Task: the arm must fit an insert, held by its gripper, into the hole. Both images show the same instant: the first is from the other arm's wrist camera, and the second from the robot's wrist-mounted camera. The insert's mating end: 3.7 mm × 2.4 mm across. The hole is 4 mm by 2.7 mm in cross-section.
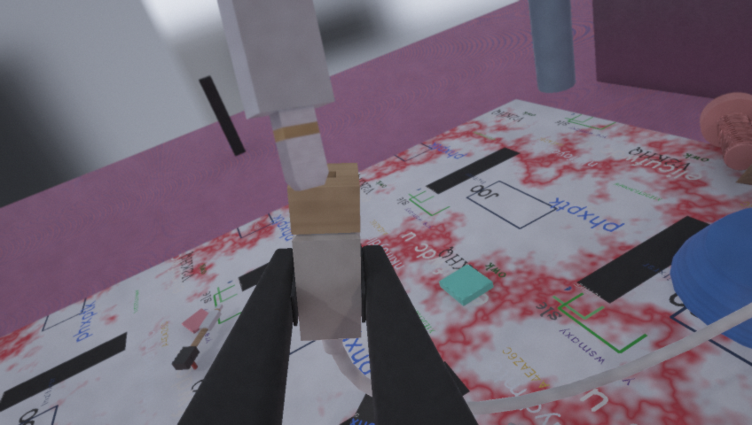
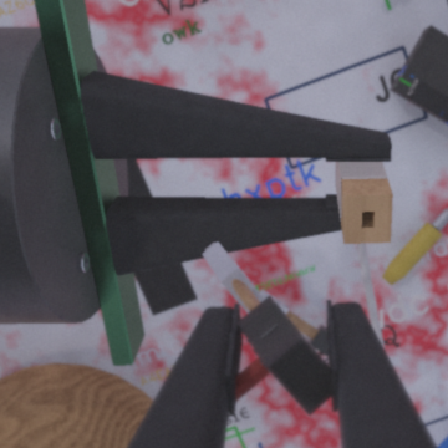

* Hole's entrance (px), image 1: [324, 174]
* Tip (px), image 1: [309, 187]
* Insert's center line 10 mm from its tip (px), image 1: [285, 86]
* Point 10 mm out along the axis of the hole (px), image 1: [321, 118]
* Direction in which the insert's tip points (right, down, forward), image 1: [0.21, 0.97, 0.15]
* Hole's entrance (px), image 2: [368, 219]
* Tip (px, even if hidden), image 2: [213, 250]
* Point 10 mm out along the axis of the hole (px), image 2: [373, 242]
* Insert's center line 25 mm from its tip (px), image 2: [245, 294]
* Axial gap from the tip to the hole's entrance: 12.1 mm
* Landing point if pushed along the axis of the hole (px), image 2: [219, 222]
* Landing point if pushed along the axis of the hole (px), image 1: [316, 286]
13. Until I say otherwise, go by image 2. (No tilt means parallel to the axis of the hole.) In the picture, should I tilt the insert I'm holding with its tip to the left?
No
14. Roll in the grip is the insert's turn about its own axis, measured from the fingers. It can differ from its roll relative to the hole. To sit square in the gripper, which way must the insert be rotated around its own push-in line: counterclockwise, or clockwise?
It must be rotated clockwise, by 34 degrees.
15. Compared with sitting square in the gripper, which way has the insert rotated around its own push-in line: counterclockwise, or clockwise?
It has rotated counterclockwise, by 34 degrees.
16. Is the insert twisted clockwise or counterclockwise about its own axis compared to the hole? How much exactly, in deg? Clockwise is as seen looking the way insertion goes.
32 deg counterclockwise
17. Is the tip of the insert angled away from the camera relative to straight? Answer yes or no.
yes
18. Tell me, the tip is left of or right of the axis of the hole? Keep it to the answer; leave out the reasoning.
Left
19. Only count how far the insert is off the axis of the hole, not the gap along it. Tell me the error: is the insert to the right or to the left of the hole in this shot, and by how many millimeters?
To the left, 32.1 millimeters
